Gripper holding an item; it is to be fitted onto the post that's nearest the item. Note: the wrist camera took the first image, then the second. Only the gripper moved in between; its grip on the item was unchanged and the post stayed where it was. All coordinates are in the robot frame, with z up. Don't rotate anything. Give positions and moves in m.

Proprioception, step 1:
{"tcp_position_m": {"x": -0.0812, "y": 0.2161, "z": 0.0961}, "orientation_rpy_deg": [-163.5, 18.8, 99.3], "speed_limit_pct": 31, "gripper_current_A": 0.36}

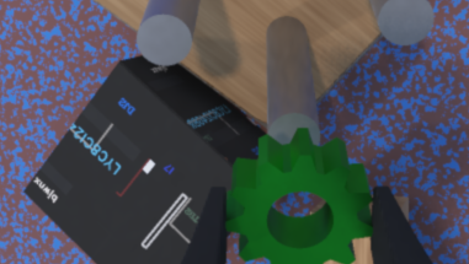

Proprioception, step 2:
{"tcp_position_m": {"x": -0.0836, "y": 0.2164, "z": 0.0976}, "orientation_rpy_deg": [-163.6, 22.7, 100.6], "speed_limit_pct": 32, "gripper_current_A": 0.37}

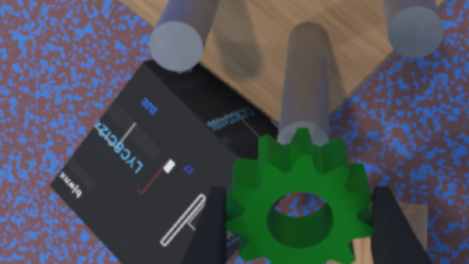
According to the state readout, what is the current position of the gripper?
{"x": -0.0836, "y": 0.2164, "z": 0.0976}
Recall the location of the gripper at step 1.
{"x": -0.0812, "y": 0.2161, "z": 0.0961}
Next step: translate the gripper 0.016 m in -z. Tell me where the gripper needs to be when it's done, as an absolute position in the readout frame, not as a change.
{"x": -0.0836, "y": 0.2164, "z": 0.0816}
